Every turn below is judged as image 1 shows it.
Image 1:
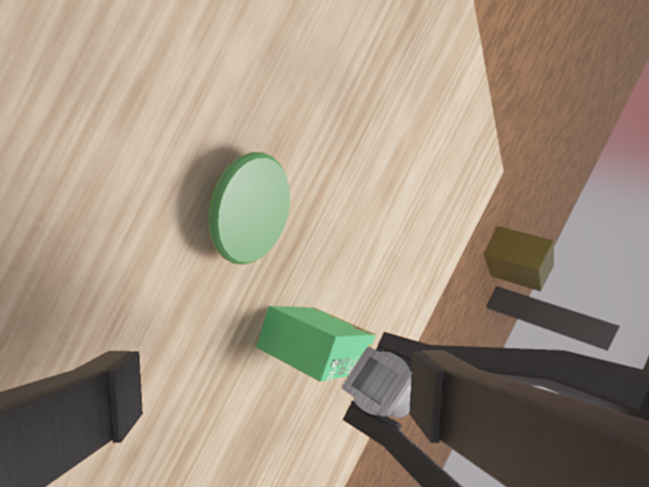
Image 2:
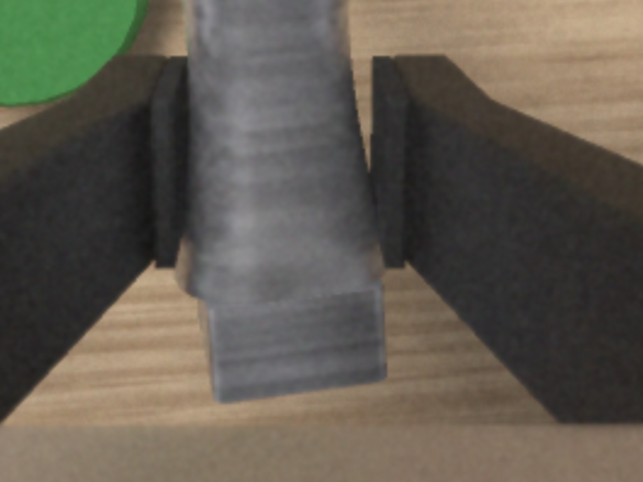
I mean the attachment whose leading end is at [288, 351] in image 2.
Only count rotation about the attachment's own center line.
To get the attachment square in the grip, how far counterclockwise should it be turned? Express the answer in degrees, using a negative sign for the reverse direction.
8.8

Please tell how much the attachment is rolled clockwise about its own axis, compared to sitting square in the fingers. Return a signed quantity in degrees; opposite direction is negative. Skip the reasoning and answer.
8.8
